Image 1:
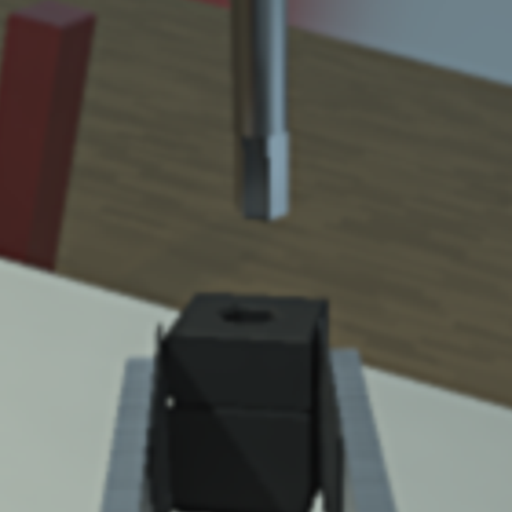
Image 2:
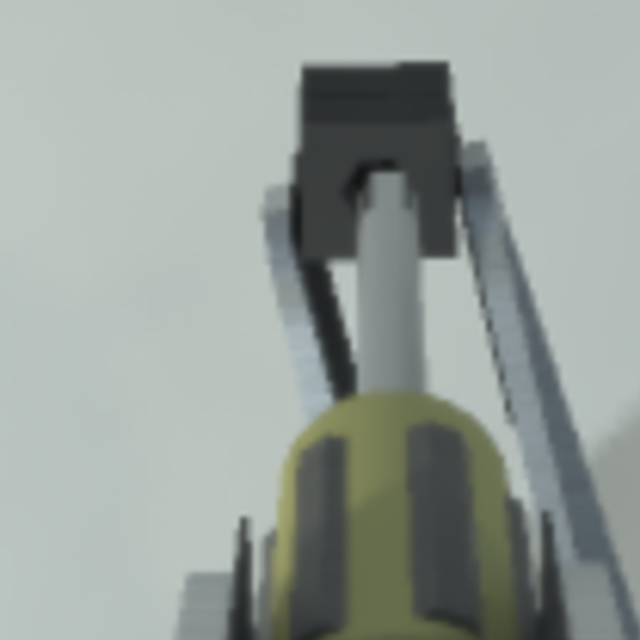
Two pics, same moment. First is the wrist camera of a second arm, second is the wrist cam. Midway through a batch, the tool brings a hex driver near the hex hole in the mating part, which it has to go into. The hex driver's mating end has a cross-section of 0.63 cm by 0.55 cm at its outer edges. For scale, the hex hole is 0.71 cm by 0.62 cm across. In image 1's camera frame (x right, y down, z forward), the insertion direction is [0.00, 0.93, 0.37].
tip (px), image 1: (261, 214)
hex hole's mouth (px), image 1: (249, 313)
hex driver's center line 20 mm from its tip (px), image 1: (258, 41)
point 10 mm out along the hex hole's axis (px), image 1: (249, 231)
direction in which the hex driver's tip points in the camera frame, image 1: [0.02, 0.90, 0.43]
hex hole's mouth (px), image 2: (378, 191)
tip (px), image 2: (387, 197)
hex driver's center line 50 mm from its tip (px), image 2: (392, 406)
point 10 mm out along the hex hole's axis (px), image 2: (378, 220)
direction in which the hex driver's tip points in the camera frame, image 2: [-0.03, -0.52, 0.85]
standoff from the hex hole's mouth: 11 mm
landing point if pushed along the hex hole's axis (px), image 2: (386, 164)
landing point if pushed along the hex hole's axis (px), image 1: (261, 306)
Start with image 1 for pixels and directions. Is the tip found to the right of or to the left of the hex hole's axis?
right
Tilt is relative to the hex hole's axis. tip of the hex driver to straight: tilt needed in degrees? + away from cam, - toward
-3°
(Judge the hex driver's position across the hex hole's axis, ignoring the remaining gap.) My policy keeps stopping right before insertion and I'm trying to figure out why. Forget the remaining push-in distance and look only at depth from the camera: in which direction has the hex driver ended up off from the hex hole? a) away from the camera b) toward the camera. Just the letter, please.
a
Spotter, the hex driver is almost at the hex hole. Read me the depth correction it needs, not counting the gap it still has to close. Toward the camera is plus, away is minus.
+3 mm
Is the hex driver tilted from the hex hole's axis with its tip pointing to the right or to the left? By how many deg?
right, 1°
